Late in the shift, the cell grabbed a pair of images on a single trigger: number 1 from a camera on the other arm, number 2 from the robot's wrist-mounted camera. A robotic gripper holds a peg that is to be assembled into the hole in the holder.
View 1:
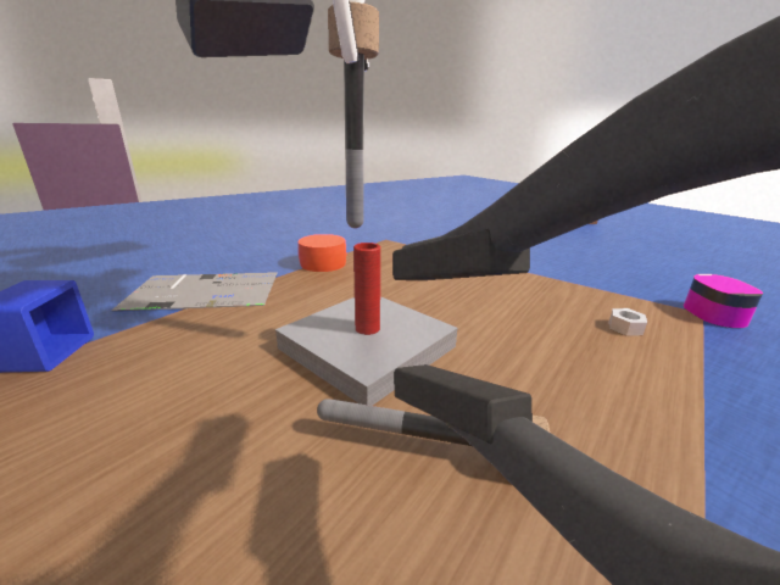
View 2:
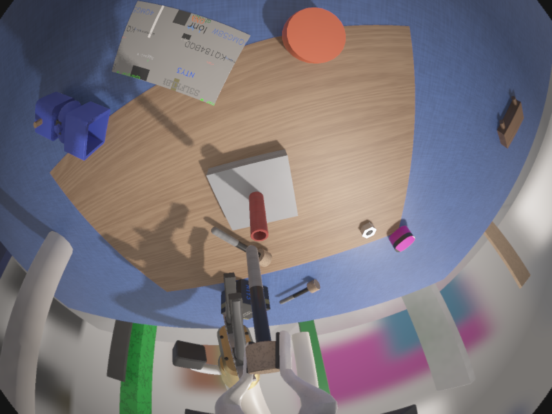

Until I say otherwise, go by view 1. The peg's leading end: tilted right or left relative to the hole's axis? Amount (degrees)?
left, 1°

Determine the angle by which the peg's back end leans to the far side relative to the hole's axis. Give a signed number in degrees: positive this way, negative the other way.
+3

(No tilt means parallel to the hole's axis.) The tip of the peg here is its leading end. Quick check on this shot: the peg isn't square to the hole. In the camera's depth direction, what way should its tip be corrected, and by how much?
Away from the camera, 3°

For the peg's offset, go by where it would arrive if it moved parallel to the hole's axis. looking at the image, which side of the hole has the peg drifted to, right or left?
left

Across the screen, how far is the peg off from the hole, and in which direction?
5.1 mm to the left

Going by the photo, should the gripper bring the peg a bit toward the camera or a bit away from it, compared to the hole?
A bit away from the camera, 3.2 mm.

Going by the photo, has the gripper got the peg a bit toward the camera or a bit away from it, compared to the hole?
A bit toward the camera, 3.2 mm.
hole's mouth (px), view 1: (367, 246)
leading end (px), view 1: (355, 228)
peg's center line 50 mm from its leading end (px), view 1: (354, 96)
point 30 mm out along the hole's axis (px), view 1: (366, 175)
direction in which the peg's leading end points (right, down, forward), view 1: [-0.03, 0.93, 0.36]
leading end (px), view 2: (251, 246)
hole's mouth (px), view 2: (259, 235)
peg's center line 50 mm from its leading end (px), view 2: (260, 320)
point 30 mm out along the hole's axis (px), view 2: (263, 274)
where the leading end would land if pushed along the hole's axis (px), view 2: (250, 236)
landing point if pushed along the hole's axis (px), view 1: (355, 248)

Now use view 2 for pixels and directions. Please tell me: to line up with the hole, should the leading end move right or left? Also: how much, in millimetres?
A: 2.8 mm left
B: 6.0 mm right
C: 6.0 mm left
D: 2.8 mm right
B

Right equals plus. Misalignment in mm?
-6.0 mm
